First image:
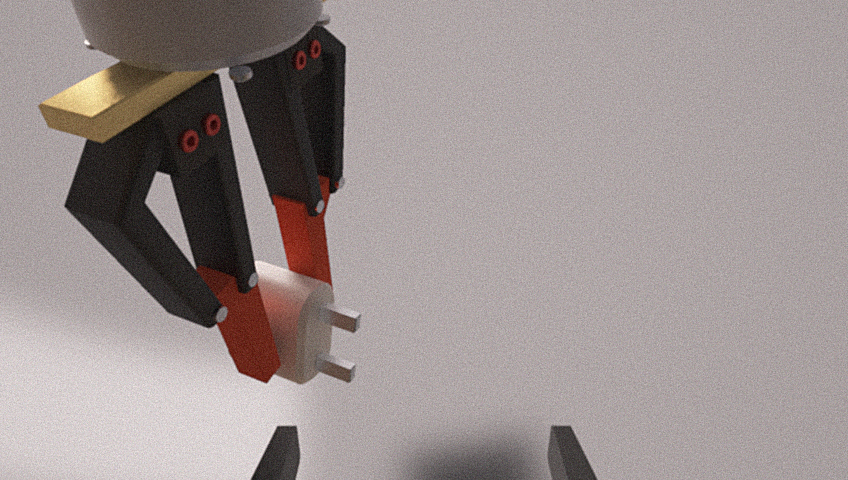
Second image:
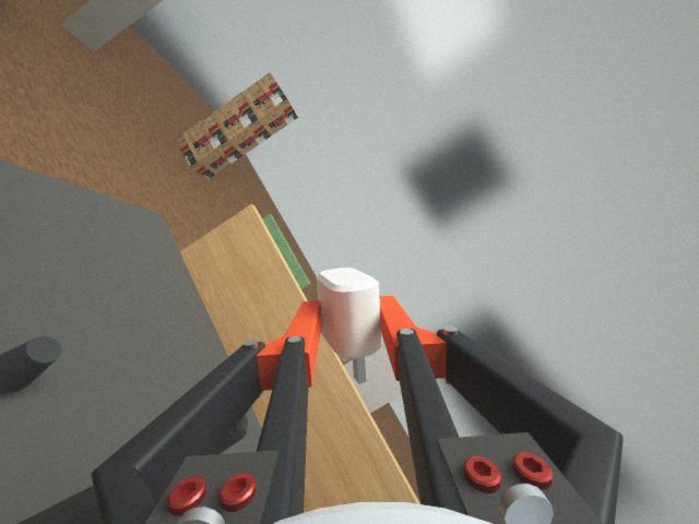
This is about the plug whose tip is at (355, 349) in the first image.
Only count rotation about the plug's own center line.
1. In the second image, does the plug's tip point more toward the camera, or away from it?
away
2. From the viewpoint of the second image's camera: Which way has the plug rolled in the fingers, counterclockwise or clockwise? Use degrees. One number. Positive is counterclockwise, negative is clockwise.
19.9
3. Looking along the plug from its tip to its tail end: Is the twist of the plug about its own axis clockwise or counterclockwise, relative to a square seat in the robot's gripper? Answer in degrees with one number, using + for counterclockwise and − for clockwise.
-19.9
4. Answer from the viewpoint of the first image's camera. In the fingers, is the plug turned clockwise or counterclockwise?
clockwise
